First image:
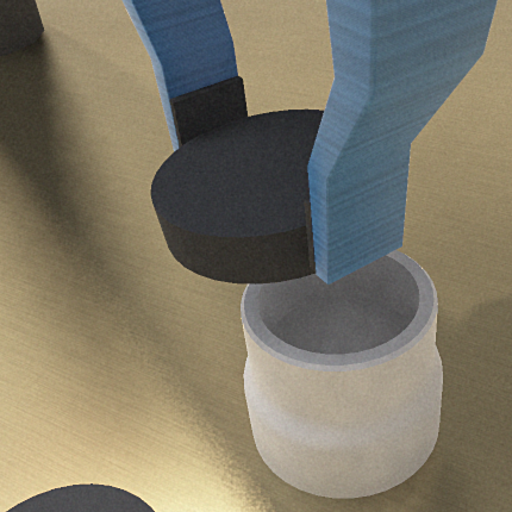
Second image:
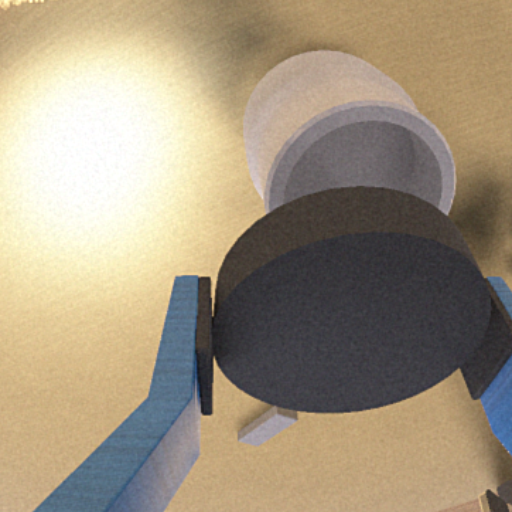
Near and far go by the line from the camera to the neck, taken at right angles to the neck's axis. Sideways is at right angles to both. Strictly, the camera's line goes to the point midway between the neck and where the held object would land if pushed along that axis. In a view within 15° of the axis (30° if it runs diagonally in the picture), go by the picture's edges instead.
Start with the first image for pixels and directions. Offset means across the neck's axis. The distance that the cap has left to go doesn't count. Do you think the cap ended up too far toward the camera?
No
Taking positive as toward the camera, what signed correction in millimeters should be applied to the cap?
+3.6 mm
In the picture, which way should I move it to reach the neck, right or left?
right
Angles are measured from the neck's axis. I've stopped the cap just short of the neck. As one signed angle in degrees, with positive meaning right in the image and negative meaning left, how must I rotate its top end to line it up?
5°
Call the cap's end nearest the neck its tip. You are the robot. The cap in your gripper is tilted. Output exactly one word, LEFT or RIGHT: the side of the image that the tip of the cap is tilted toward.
RIGHT
